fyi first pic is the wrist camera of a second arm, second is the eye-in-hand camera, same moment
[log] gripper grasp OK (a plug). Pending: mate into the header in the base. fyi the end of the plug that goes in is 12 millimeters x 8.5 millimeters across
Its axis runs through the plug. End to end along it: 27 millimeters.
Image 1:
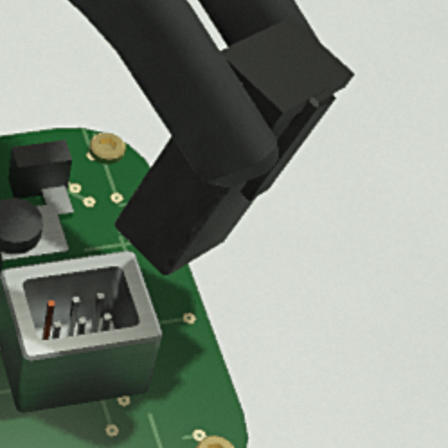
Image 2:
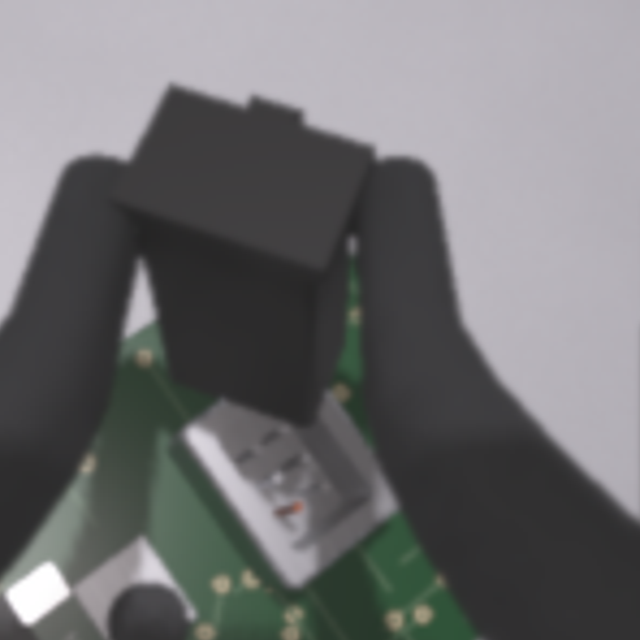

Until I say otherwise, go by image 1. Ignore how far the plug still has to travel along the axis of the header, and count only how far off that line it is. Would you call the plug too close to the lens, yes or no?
No
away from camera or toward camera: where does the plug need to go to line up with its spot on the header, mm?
toward camera, 3.9 mm
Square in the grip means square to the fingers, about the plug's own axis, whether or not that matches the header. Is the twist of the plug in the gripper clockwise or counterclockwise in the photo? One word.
clockwise
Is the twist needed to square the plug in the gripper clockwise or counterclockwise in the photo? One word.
counterclockwise
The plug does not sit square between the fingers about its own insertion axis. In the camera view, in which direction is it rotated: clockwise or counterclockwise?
Clockwise
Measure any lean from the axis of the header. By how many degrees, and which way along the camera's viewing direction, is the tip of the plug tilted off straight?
10° toward the camera
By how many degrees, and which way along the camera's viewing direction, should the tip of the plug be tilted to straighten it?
10° away from the camera
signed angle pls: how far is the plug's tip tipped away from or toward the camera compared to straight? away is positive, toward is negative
-10°
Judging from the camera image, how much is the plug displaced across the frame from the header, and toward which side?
8.1 mm toward the right
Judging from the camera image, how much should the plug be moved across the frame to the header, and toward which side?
8.1 mm toward the left
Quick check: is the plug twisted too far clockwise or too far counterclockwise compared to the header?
counterclockwise
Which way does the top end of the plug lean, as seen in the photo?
Right
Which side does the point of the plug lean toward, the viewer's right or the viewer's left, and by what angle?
The viewer's left, 16°
